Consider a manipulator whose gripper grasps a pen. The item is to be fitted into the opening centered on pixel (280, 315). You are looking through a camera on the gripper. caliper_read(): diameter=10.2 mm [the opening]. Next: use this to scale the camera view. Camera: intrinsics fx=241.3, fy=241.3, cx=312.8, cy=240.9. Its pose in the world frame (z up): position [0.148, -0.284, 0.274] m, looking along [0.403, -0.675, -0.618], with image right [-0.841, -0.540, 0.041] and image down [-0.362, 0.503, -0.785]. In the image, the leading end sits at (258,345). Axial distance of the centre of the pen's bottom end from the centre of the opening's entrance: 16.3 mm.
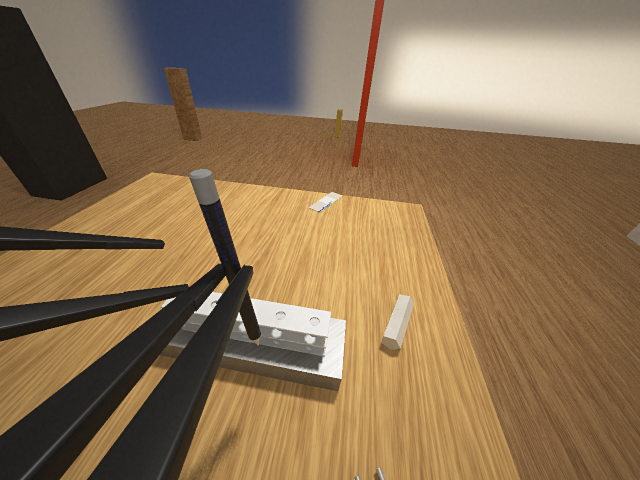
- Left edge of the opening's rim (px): (275,316)
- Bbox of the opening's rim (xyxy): [275, 311, 285, 320]
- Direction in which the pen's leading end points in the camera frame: [0.04, 0.79, 0.61]
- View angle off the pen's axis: 32°
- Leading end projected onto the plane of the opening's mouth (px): (260,354)
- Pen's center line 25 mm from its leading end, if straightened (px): (254,327)
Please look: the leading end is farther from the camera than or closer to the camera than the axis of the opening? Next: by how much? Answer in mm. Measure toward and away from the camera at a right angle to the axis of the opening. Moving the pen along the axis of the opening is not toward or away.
35.2 mm closer
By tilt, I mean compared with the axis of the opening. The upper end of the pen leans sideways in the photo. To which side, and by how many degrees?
Left, 4°
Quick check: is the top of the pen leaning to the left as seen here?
Yes.
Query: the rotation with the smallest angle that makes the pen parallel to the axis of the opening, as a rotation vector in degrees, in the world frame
[2, -4, 0]
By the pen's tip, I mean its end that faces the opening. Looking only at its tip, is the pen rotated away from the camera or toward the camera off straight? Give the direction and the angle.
Toward the camera, 2°
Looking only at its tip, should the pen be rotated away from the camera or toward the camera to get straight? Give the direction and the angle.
Away from the camera, 2°
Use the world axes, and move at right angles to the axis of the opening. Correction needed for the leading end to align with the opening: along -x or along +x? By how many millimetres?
10.1 mm +x
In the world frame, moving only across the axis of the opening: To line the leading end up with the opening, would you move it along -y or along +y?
-y
